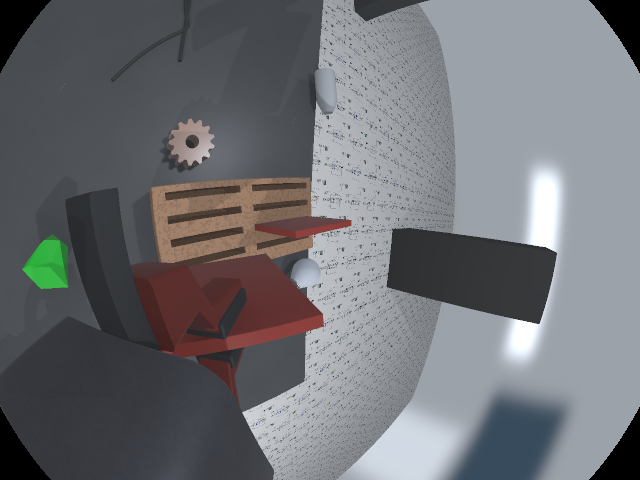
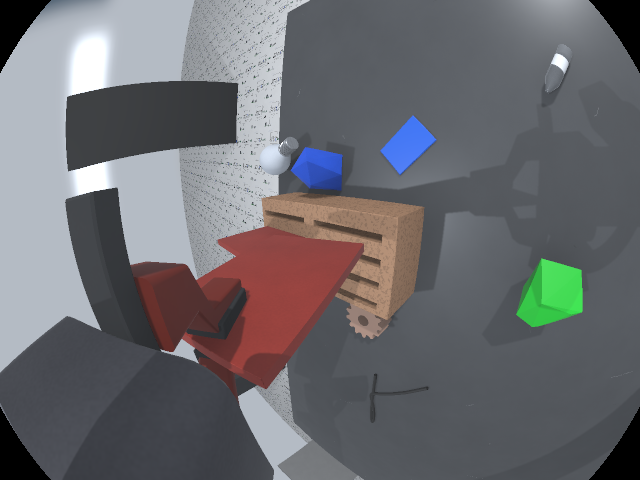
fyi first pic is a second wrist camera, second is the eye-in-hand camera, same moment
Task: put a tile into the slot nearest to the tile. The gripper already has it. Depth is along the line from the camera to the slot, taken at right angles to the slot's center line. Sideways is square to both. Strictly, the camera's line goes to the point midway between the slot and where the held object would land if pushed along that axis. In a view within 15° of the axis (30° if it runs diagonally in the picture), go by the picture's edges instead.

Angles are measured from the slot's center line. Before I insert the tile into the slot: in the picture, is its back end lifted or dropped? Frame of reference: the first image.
Dropped
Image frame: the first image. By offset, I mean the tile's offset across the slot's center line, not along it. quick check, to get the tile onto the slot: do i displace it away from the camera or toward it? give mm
away from the camera, 1 mm
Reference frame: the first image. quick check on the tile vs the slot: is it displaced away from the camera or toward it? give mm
toward the camera, 1 mm
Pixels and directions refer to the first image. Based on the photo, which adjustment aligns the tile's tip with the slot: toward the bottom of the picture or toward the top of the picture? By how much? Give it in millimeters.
Down, 1 mm
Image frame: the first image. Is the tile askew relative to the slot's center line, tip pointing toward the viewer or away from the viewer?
Away
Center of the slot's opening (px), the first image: (211, 257)
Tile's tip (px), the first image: (223, 263)
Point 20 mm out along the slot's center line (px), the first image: (219, 262)
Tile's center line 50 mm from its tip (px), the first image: (224, 289)
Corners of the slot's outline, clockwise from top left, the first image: (174, 262), (245, 246), (246, 252), (175, 269)
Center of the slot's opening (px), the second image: (343, 230)
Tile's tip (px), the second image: (315, 242)
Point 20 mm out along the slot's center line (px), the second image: (324, 236)
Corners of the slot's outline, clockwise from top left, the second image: (313, 219), (382, 234), (381, 243), (313, 226)
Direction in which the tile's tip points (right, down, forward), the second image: [0.42, -0.34, 0.84]
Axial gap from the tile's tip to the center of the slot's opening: 29 mm
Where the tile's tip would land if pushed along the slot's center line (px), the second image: (344, 231)
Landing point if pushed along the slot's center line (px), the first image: (211, 255)
